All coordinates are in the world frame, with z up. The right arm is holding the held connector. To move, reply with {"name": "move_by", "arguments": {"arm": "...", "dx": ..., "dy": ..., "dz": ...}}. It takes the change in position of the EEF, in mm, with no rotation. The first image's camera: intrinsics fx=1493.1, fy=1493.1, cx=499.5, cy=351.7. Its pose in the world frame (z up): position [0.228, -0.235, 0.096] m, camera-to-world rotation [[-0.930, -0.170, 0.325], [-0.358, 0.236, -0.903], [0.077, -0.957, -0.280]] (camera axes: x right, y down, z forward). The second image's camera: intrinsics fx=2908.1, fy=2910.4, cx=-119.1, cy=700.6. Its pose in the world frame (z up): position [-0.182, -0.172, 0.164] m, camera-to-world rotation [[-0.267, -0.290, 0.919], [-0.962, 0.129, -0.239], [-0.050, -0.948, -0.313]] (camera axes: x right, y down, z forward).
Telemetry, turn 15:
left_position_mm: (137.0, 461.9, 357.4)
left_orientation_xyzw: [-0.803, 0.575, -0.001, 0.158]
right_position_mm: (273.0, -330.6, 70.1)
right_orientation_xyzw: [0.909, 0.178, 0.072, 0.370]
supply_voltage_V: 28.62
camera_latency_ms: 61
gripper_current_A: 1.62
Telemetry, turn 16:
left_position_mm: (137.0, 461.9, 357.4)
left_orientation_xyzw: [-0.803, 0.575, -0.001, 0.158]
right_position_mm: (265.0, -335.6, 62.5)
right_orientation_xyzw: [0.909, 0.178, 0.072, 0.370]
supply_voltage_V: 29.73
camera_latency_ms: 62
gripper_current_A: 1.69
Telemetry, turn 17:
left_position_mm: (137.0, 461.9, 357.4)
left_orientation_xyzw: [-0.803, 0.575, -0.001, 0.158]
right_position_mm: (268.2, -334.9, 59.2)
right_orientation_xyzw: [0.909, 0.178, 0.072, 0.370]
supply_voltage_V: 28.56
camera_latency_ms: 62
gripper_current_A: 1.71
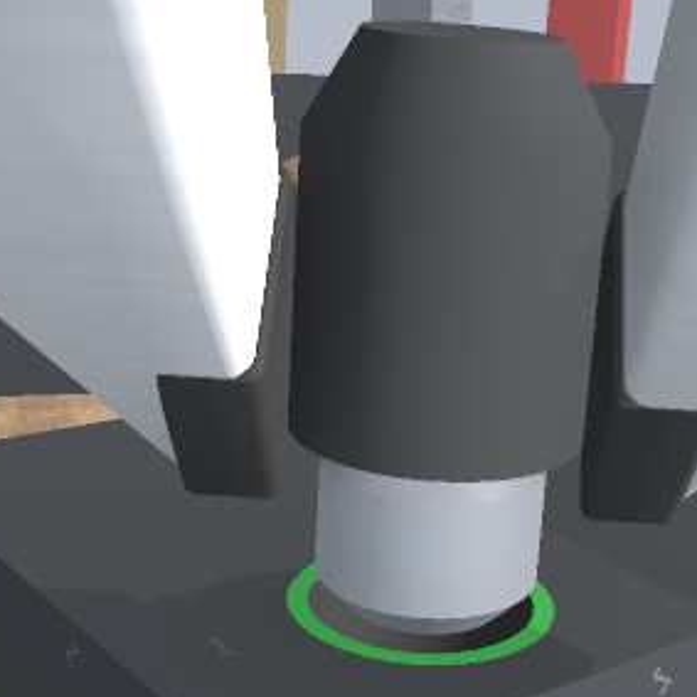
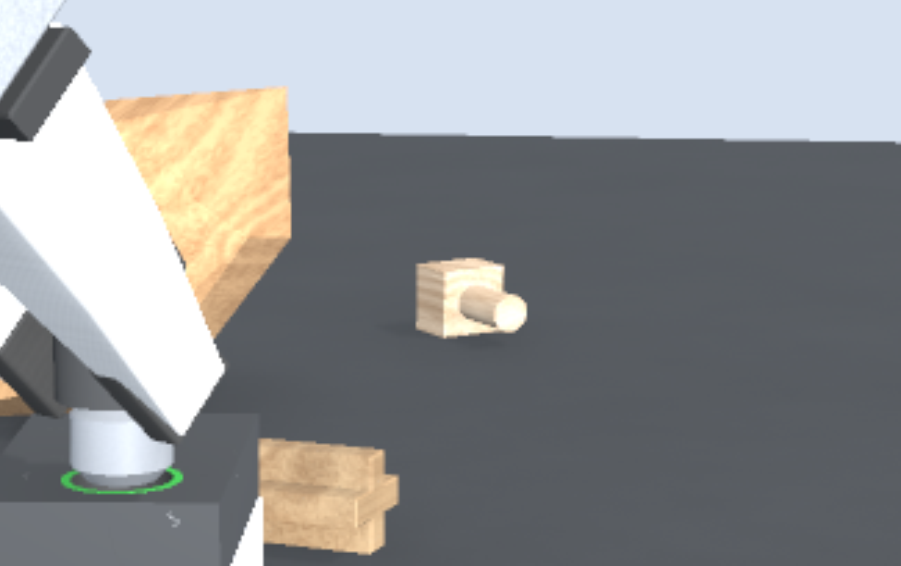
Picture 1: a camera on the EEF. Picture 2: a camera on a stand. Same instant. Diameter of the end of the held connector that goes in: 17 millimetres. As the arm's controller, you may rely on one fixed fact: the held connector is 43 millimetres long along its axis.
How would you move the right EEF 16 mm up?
{"name": "move_by", "arguments": {"arm": "right", "dx": 0.0, "dy": 0.0, "dz": 16.0}}

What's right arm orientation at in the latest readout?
[0.909, 0.178, 0.072, 0.370]

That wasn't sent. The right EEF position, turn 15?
(273.0, -330.6, 70.1)
